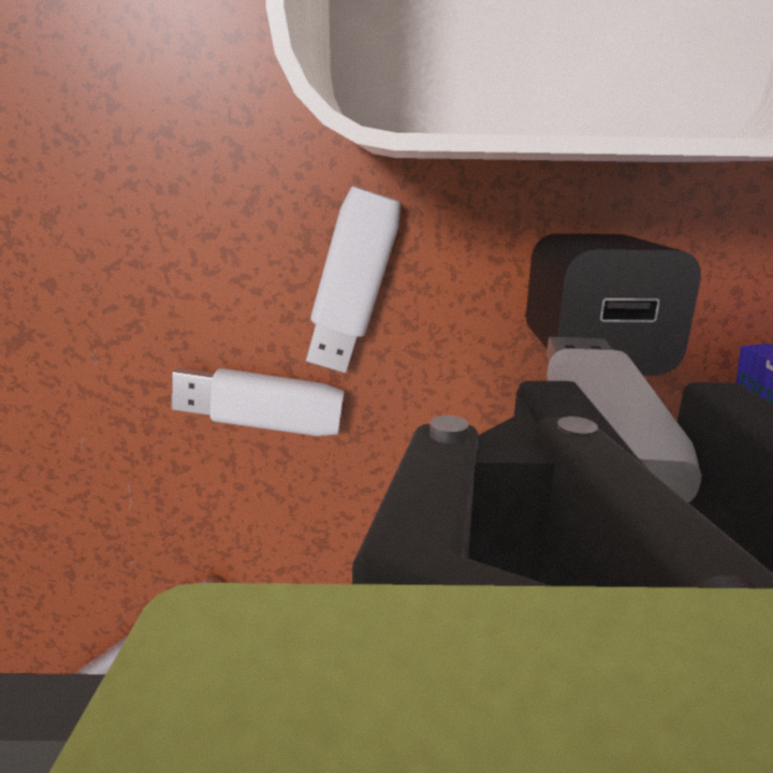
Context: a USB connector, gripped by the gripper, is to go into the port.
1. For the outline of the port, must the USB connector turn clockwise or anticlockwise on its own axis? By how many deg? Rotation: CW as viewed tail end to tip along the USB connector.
0°
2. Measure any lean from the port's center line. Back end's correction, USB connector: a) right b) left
a
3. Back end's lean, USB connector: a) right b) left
b
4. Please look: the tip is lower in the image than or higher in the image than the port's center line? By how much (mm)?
6 mm lower
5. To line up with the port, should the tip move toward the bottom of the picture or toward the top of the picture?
Up
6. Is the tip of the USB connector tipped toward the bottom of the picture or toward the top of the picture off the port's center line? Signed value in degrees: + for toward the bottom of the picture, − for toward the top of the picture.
-5
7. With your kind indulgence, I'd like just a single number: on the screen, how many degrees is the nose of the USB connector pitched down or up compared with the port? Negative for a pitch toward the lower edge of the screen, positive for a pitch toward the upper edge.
+5°
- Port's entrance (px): x=629, y=310
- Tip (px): x=575, y=347
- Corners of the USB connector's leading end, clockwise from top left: x=548, y=336, x=605, y=338, x=602, y=357, x=546, y=355
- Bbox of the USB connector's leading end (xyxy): [546, 336, 605, 357]
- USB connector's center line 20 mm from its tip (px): x=597, y=387
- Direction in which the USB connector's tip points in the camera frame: [0.08, -0.43, 0.90]
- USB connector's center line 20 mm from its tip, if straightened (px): x=607, y=379
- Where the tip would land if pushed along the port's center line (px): x=563, y=335
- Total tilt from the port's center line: 7°
